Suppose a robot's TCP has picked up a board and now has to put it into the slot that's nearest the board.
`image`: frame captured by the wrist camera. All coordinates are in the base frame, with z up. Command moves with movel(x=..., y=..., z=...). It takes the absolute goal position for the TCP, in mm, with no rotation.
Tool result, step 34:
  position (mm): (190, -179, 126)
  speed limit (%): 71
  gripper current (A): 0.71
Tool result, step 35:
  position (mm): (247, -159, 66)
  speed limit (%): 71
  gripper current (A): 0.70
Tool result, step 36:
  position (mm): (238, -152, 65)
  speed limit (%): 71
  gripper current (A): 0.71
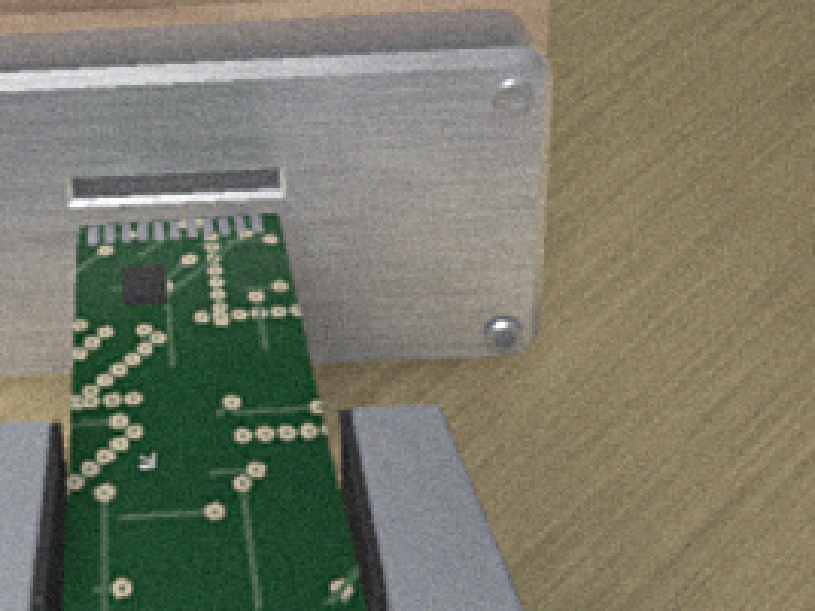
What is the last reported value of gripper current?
0.71 A
